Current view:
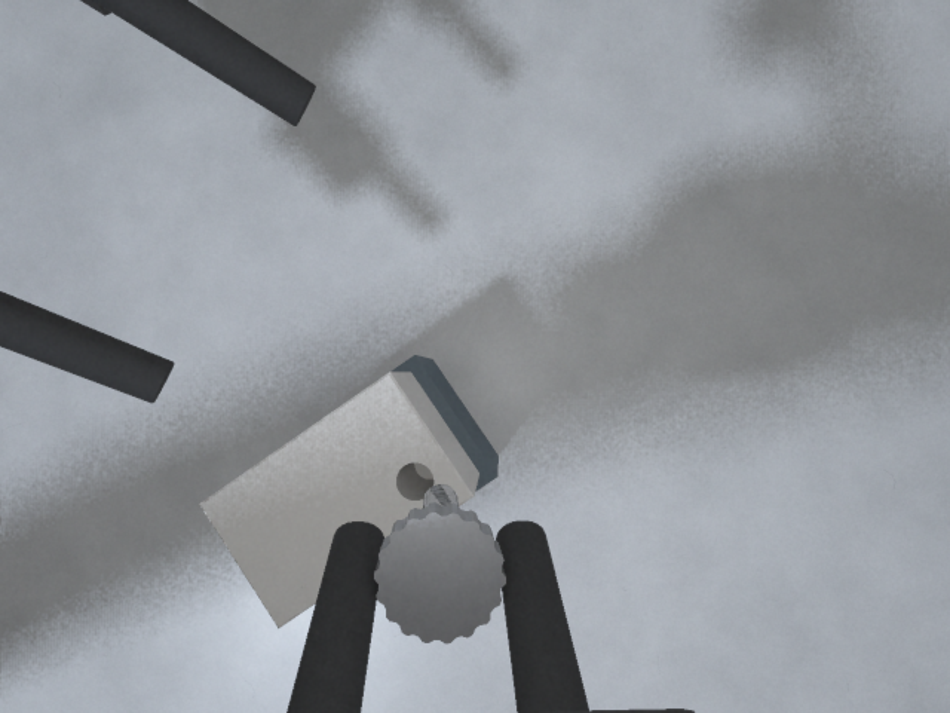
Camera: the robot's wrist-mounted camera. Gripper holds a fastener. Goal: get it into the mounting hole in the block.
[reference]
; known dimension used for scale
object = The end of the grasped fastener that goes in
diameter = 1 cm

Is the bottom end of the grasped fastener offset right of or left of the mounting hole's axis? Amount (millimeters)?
right, 8.7 mm

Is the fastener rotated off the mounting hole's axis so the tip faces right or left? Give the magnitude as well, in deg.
left, 6 degrees

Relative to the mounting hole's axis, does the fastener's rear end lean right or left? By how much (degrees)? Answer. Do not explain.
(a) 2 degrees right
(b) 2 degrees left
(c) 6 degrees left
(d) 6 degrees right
d

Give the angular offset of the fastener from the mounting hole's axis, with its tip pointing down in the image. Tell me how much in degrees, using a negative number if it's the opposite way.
-1

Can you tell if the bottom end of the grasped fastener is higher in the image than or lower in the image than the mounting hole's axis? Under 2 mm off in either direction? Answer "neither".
lower

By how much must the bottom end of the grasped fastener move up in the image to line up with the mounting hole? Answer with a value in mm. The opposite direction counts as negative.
3.8
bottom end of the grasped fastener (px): [440, 500]
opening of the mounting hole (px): [414, 481]
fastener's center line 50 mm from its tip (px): [440, 564]
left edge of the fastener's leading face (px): [424, 501]

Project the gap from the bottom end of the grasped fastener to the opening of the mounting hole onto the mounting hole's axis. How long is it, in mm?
Can't tell exactly when looking along the axis: about 0 to 13 mm. A side view would help.
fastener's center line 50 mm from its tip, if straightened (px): [412, 558]
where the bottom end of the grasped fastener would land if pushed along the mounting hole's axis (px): [443, 494]
